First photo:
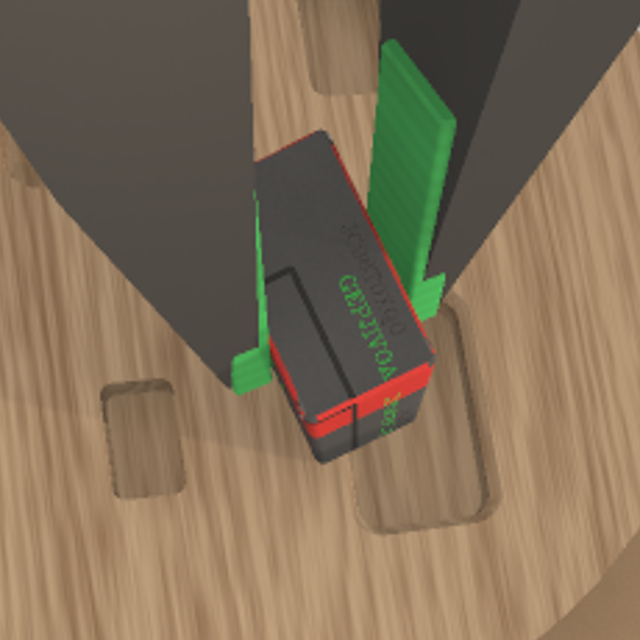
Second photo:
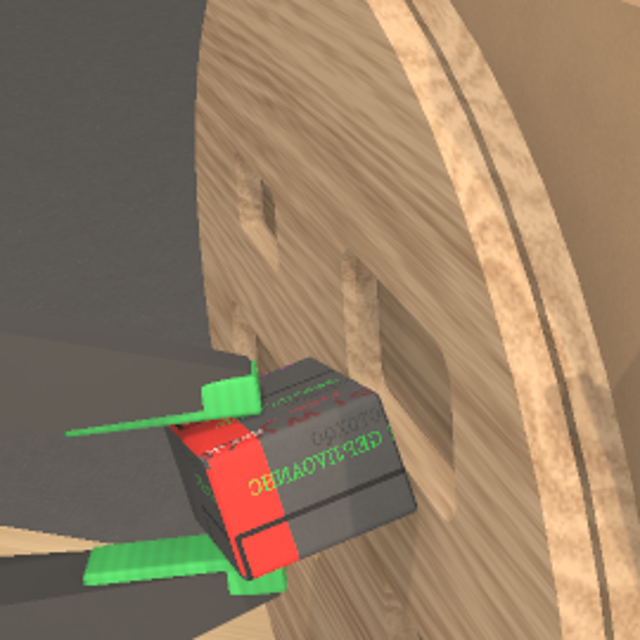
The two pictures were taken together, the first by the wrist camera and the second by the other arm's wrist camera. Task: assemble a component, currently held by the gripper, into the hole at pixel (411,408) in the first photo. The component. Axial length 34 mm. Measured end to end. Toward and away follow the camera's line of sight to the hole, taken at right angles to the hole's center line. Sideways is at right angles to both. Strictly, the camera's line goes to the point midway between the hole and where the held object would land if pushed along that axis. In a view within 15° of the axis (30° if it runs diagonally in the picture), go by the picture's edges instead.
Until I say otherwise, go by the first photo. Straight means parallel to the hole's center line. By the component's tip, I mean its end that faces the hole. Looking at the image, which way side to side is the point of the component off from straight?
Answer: Right
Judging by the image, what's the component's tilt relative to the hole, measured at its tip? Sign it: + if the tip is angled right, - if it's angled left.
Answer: 7°
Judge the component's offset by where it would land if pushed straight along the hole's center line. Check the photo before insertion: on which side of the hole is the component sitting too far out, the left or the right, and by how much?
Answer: The left, 21 mm
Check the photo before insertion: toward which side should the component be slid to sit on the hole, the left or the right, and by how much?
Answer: The right, 21 mm
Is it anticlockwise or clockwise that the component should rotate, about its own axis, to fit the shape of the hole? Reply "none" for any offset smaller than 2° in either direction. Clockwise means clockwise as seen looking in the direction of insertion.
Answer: Clockwise
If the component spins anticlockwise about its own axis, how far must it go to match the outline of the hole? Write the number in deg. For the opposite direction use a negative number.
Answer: -16
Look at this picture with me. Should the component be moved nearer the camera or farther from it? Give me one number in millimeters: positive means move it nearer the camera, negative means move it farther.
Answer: +1 mm
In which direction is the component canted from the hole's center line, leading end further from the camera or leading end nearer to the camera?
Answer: Further
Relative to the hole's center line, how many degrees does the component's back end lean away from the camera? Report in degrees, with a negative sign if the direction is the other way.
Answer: -9
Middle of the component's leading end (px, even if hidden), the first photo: (325, 353)
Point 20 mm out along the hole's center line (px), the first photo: (439, 368)
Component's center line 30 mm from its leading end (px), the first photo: (317, 285)
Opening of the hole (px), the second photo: (393, 375)
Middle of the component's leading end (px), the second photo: (361, 427)
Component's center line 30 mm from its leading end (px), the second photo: (218, 485)
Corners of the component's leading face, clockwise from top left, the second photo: (313, 358), (379, 394), (418, 507), (346, 456)
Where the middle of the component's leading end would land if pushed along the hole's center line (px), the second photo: (372, 425)
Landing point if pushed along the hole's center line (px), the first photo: (324, 357)
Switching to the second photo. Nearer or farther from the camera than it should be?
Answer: farther
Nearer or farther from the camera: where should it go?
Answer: nearer
